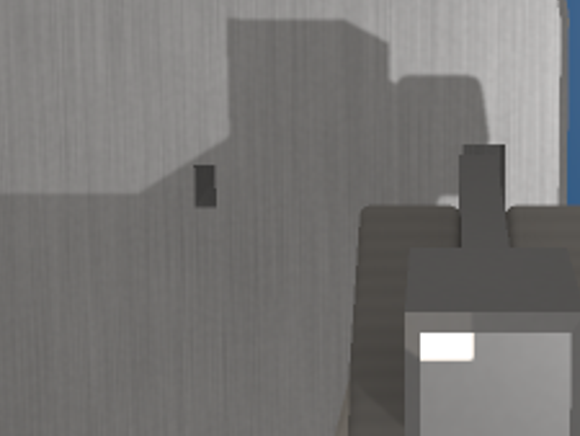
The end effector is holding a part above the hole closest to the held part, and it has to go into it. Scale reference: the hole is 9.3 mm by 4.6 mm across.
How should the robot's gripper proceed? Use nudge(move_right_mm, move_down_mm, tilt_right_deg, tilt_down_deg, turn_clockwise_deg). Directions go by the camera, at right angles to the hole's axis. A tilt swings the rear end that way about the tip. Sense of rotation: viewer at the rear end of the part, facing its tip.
nudge(0.9, 1.6, -1, 0, 0)
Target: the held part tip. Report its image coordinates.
(476, 196)
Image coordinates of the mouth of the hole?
(483, 186)
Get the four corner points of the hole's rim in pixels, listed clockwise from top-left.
(462, 144), (505, 144), (504, 228), (462, 228)
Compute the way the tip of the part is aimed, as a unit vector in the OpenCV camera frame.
[0.00, -0.14, 0.99]
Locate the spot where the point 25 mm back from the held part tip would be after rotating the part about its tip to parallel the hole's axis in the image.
(481, 275)
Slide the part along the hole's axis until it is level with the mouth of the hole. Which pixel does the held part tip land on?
(475, 172)
